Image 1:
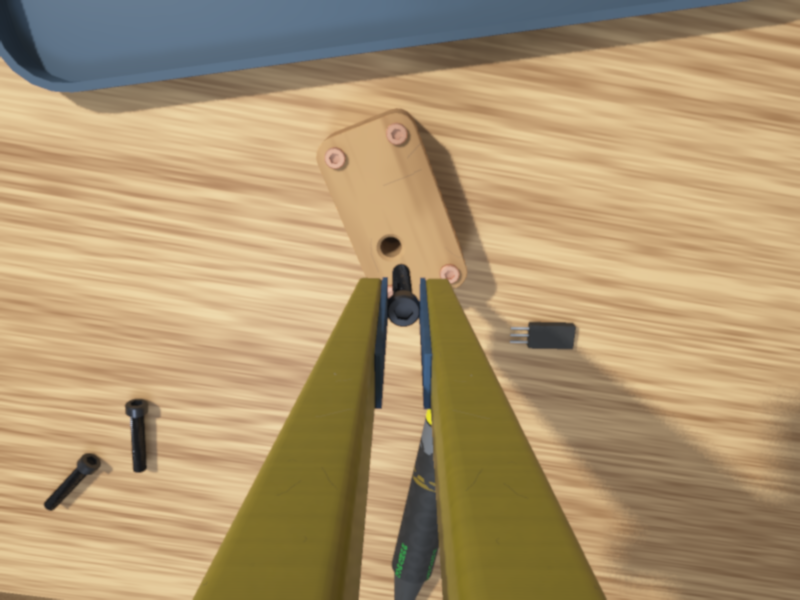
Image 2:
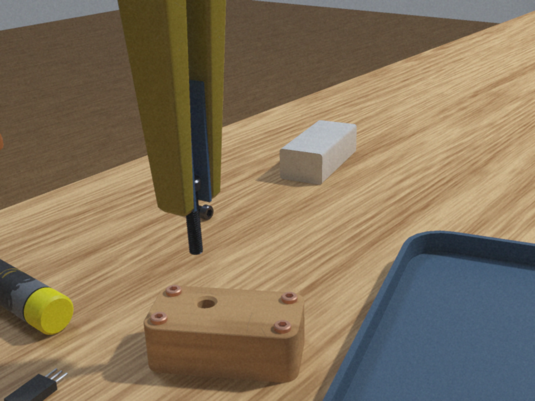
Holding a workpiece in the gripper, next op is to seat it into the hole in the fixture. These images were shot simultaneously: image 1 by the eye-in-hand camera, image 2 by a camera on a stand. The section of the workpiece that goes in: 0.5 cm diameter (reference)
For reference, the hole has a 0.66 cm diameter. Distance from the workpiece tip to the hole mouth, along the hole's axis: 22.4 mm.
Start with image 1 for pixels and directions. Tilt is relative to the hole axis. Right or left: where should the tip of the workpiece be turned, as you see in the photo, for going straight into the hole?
right
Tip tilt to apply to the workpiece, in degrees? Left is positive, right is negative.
-2°
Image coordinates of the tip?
(401, 272)
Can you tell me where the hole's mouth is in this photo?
(390, 247)
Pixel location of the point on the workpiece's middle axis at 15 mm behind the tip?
(402, 291)
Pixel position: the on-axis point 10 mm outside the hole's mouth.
(390, 257)
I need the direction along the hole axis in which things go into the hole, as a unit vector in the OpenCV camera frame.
[0.00, -0.36, 0.93]
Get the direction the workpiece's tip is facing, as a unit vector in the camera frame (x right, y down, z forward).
[-0.02, -0.36, 0.93]
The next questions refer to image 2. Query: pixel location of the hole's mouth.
(205, 302)
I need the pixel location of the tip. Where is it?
(196, 251)
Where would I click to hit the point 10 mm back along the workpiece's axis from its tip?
(193, 226)
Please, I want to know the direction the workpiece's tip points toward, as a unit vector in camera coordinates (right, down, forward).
[0.04, 0.90, 0.43]
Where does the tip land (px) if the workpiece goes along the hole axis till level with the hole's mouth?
(200, 306)
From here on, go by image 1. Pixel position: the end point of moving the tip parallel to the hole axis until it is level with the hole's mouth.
(401, 248)
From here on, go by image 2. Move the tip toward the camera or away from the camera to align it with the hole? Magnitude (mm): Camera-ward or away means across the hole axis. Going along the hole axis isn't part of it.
2.5 mm away
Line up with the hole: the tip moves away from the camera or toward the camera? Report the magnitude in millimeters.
2.5 mm away
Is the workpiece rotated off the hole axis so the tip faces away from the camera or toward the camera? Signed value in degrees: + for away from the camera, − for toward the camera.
1
